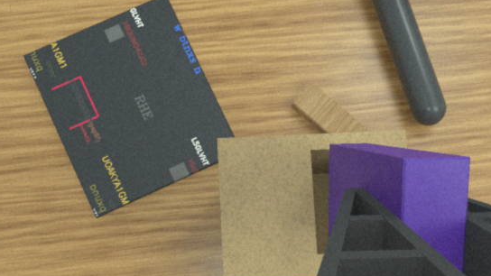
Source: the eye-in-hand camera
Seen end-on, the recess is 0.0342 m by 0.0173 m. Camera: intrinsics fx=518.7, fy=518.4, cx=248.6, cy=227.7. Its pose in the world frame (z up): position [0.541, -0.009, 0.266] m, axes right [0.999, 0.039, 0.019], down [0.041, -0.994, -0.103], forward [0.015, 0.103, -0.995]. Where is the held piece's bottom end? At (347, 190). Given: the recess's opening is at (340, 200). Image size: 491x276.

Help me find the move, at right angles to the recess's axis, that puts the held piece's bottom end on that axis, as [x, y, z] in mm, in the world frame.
[0.0, -1.4, 0.0]
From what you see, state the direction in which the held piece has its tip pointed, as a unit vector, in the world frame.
[-0.02, 0.29, -0.96]
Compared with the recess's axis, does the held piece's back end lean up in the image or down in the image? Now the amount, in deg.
17 deg down
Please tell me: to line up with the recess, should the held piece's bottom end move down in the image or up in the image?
down
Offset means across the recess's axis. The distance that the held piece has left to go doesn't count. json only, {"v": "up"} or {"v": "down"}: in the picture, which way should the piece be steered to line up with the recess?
{"v": "down"}
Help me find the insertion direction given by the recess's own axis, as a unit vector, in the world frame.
[0.00, 0.00, -1.00]
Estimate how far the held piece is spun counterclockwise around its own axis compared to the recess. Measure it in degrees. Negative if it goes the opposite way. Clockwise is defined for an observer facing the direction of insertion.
-1
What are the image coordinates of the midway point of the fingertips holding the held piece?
(385, 217)
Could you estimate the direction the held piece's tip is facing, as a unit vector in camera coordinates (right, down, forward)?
[-0.03, -0.19, 0.98]
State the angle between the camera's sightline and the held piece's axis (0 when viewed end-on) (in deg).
14
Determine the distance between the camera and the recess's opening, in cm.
17.1 cm
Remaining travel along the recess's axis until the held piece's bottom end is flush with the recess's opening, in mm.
Unclear from nearly end-on: roughly 8 to 26 mm. A look from the side would help.
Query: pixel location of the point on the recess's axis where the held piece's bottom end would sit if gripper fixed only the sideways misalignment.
(347, 194)
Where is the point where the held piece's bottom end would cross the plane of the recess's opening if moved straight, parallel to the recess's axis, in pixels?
(340, 196)
